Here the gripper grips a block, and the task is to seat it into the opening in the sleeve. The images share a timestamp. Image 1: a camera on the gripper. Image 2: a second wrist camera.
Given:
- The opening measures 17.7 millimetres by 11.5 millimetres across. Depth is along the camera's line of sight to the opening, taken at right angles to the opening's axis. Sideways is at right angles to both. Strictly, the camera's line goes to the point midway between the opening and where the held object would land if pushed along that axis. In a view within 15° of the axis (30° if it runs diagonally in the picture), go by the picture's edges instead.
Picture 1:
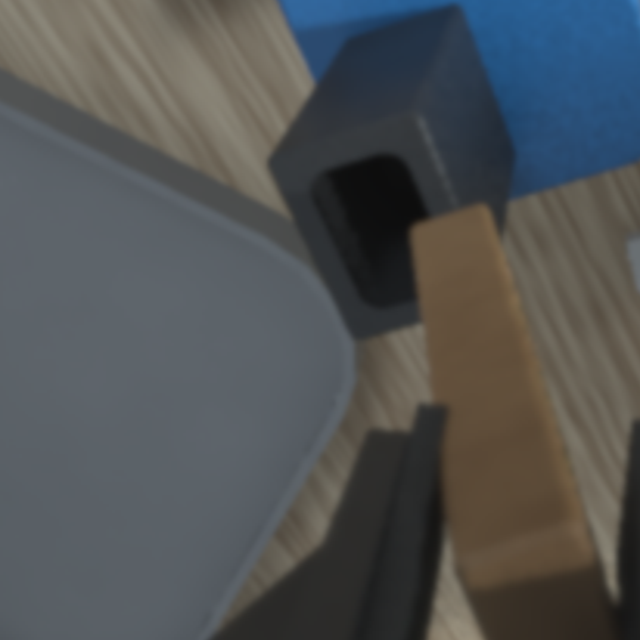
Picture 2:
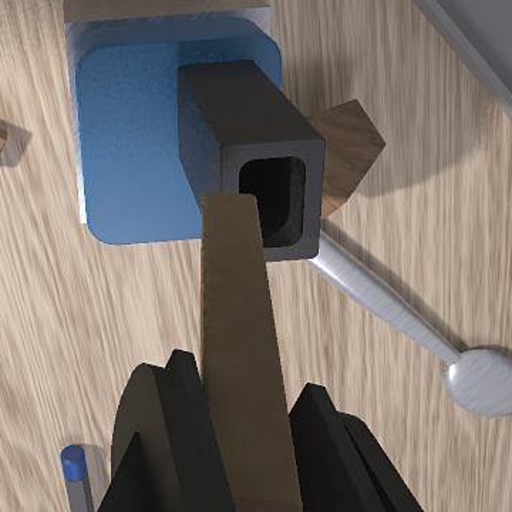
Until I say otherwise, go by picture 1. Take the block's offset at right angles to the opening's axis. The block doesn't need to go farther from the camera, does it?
Yes, it does.
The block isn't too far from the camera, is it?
No, it isn't.
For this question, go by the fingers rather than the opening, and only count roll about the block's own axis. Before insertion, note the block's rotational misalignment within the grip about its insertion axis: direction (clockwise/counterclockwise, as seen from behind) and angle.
Counterclockwise, 21°
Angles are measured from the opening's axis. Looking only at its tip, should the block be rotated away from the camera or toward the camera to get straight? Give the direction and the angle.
Toward the camera, 6°
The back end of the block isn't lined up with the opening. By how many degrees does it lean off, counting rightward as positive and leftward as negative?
+9°
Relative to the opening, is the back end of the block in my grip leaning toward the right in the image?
Yes
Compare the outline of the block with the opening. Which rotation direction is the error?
Clockwise
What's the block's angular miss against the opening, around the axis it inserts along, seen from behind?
2 degrees clockwise
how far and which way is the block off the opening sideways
10 mm right
